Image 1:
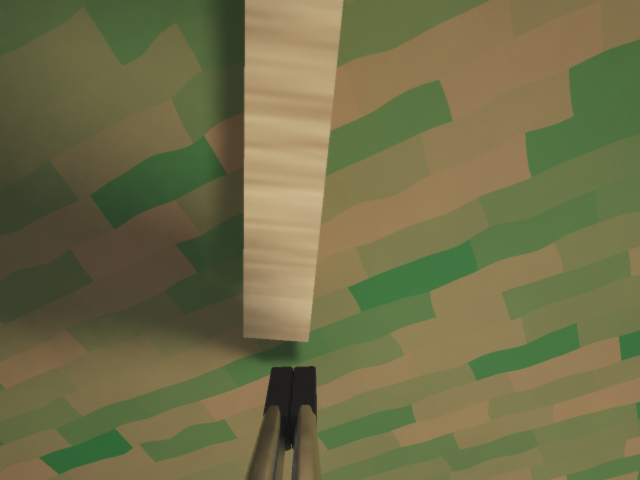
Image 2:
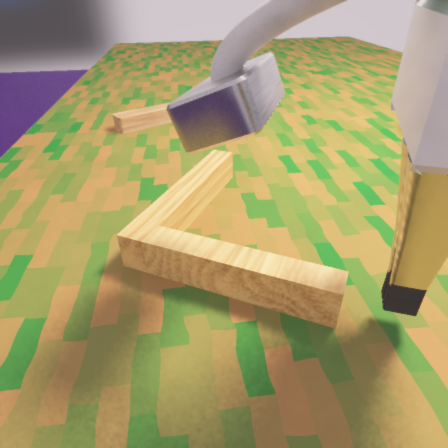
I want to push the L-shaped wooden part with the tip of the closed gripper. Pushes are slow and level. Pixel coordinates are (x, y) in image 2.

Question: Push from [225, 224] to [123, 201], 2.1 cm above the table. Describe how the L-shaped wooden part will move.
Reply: It slides along with almost no turn.
